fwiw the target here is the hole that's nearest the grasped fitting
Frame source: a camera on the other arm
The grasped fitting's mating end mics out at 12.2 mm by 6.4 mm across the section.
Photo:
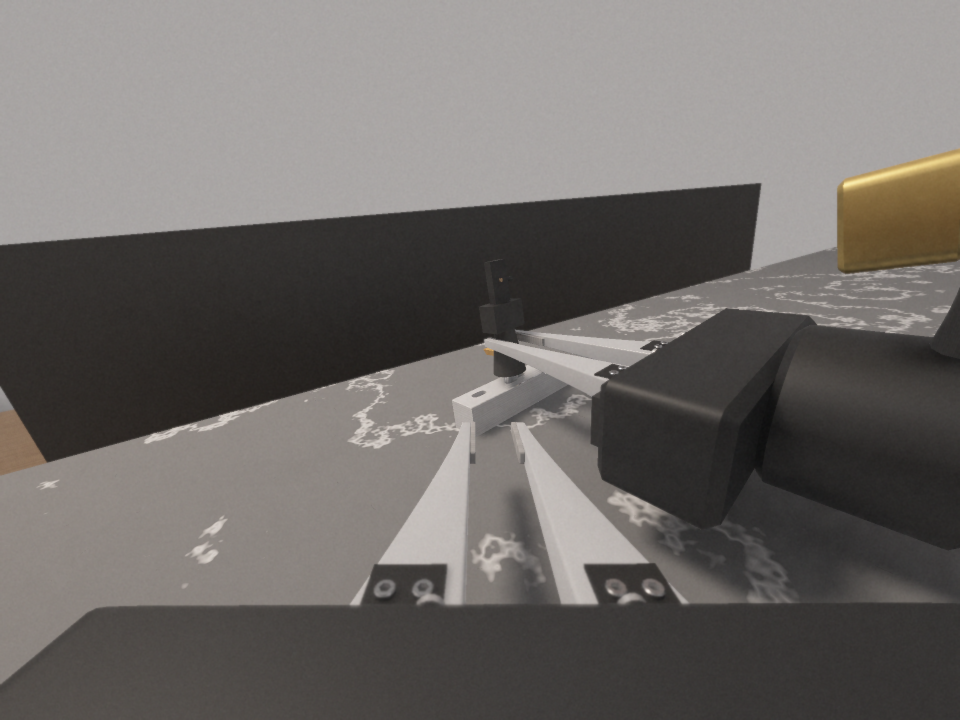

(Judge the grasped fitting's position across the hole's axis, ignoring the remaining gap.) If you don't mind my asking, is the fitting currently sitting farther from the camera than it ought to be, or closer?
closer

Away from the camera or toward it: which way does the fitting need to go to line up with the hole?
away

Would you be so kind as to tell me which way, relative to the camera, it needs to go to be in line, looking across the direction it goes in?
Away from the camera

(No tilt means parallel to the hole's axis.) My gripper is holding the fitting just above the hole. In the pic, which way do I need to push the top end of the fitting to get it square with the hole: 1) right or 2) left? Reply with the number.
1

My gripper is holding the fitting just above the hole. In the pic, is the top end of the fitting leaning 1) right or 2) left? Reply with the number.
2

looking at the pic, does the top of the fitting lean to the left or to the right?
left

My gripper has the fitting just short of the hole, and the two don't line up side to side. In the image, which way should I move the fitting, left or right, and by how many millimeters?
Right, 5.8 mm
